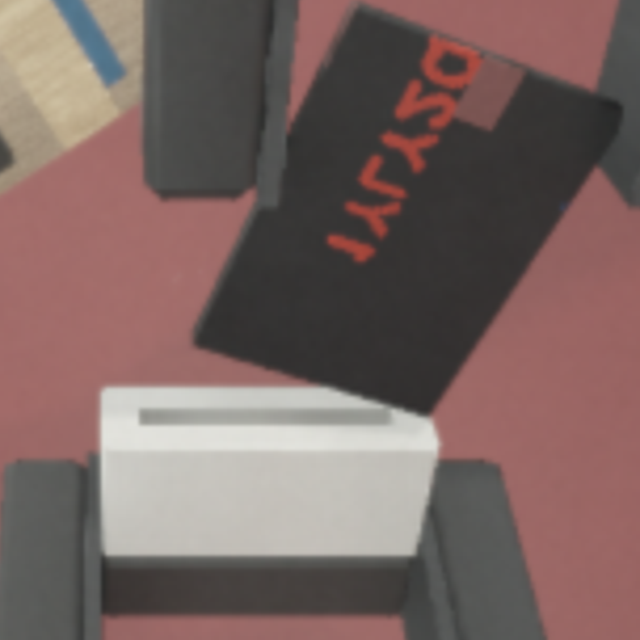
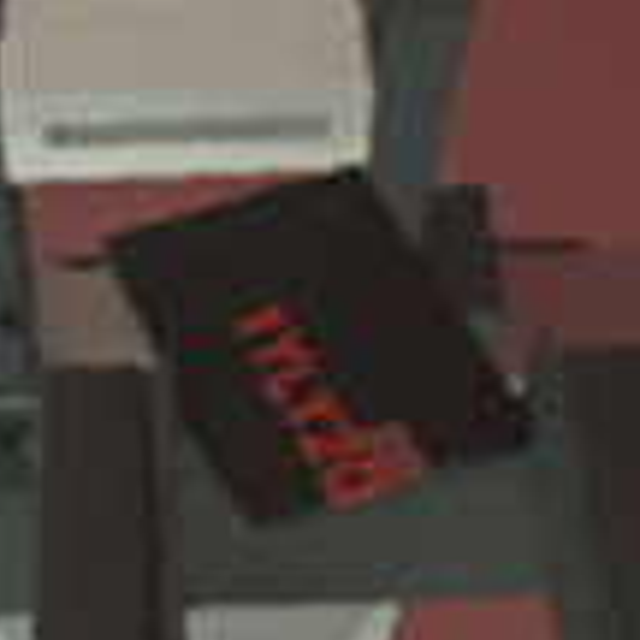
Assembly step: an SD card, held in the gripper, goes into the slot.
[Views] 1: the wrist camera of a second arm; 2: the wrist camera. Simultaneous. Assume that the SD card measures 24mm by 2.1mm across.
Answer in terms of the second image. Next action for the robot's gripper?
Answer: Swing the SD card's back end 20 deg to the left, pivoting on its leading end. Shift the SD card 3.2 mm to the left and 2.8 mm toward the viewer. Then push it straight in.
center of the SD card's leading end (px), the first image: x=310, y=378
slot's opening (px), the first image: x=265, y=417
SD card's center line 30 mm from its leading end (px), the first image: x=481, y=79
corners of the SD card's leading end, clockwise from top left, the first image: x=189, y=334, x=423, y=407, x=428, y=420, x=191, y=347
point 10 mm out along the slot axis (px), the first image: x=274, y=330
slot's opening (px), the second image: x=185, y=132
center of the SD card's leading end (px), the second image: x=228, y=205
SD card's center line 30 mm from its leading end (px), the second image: x=386, y=468
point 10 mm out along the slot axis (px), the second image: x=190, y=214
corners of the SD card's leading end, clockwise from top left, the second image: x=96, y=236, x=355, y=158, x=353, y=175, x=98, y=253
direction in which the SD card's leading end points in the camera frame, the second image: [-0.35, -0.71, 0.62]
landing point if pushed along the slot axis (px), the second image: x=223, y=152
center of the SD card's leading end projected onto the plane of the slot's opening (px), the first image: x=303, y=434

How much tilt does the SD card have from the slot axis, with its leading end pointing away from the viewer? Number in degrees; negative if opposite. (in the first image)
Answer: -4

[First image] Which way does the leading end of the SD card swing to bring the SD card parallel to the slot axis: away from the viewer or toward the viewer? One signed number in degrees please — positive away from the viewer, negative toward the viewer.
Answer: 4
